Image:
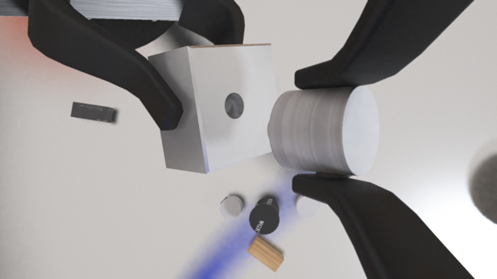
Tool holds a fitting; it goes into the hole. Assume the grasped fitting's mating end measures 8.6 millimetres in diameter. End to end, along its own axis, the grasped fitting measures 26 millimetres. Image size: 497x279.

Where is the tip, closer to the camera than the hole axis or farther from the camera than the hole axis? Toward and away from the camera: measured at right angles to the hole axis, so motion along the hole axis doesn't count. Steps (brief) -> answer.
Tip at [275, 129], hole at [234, 105]
Gap along the axis ≈ 23.8 mm
Pushed straight in, it lands at [222, 129]
Its miss has a component of 13.0 px closer to the camera
Scale that way ≈ 2.19 px/mm
Offset = 13.0 / 2.19 = 5.9 mm
Final answer: Closer

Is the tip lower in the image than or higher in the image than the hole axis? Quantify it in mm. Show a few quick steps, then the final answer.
Tip at [275, 129], hole at [234, 105]
Gap along the axis ≈ 23.8 mm
Pushed straight in, it lands at [222, 129]
Its miss has a component of 23.0 px down in the image
Scale that way ≈ 2.92 px/mm
Offset = 23.0 / 2.92 = 7.9 mm
Final answer: 7.9 mm lower

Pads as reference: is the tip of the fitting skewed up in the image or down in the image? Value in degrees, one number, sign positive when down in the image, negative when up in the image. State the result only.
0
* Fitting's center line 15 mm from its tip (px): [321, 130]
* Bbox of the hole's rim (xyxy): [224, 92, 244, 118]
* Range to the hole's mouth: 12.7 cm
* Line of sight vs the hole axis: 43 degrees
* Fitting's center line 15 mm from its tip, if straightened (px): [319, 130]
